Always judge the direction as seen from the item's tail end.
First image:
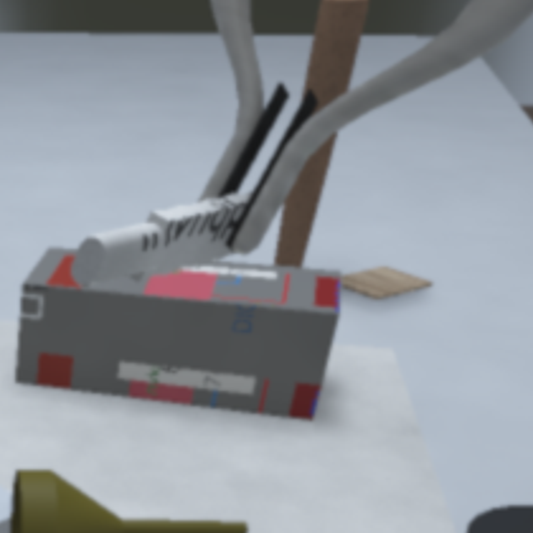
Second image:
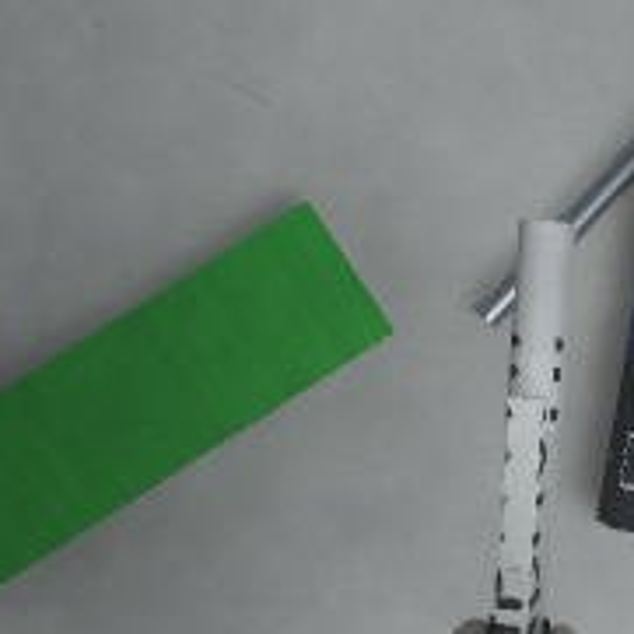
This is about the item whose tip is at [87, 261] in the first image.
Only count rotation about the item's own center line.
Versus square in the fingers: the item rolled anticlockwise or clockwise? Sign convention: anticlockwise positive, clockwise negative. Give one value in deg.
10
